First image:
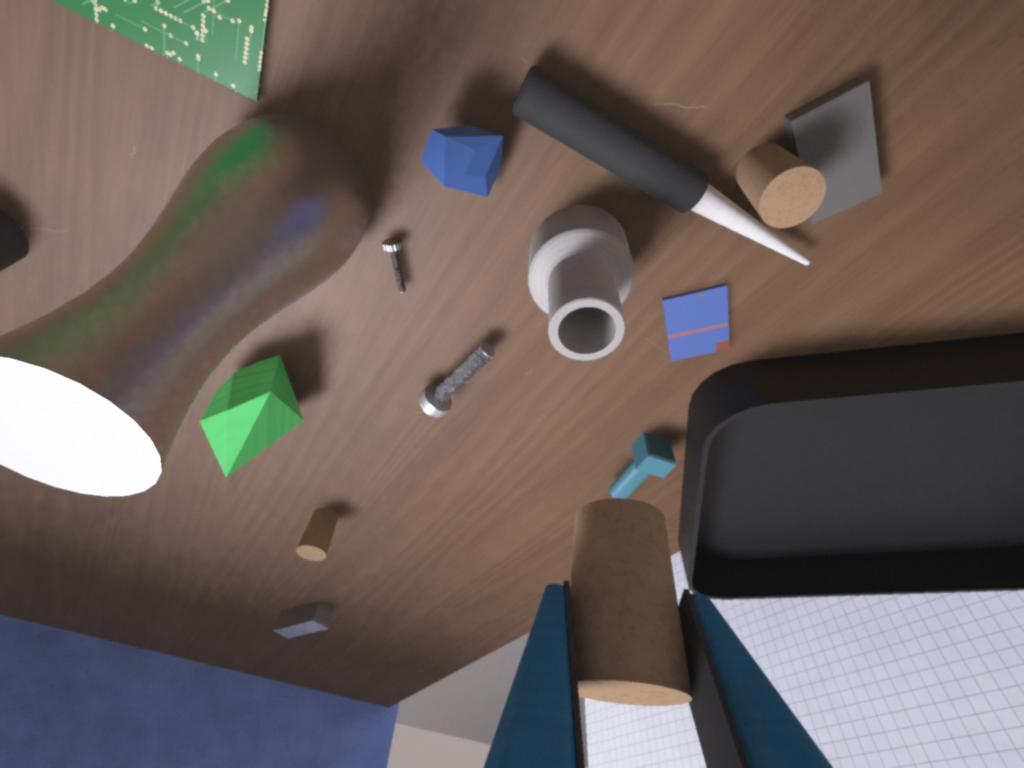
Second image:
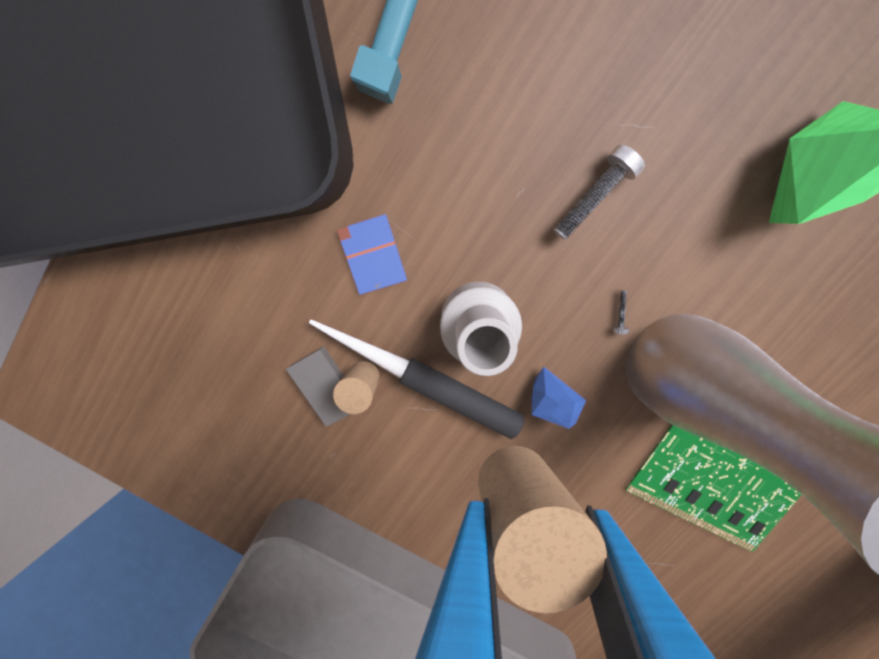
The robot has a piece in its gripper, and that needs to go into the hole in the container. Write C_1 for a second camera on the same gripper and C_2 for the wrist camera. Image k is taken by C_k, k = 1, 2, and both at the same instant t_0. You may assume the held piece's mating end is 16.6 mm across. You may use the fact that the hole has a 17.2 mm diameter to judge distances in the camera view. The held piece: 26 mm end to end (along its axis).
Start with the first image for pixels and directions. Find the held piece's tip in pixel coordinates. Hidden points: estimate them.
(619, 519)

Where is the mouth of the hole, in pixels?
(586, 331)

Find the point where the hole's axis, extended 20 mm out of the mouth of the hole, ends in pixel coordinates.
(591, 374)

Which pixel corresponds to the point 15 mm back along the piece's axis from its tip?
(622, 608)

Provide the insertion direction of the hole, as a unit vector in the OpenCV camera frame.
[0.05, -0.66, 0.75]

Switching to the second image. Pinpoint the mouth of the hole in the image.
(487, 347)

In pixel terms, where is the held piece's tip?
(513, 480)

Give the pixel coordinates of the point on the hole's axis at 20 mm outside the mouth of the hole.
(492, 365)

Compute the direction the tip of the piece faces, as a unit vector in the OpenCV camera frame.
[-0.04, -0.11, 0.99]

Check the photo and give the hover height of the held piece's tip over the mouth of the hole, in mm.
70

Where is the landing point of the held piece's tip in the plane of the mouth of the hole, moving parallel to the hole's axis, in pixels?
(485, 370)

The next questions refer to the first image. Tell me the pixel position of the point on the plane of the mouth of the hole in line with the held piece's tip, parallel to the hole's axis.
(590, 305)

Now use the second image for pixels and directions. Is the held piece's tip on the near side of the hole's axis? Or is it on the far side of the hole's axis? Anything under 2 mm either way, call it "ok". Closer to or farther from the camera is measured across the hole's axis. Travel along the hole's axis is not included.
far side

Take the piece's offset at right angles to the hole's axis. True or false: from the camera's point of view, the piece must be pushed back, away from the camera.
False

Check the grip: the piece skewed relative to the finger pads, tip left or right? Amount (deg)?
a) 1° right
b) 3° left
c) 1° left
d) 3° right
b

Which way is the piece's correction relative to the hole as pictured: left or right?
Right

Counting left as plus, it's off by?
3 mm

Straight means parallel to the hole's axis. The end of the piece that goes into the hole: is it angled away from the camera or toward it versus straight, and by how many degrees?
Away from the camera, 7°

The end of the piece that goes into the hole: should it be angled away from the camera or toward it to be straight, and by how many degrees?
Toward the camera, 7°

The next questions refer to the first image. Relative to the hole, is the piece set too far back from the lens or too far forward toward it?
Too far forward toward the lens, 9 mm.

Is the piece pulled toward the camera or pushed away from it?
pulled
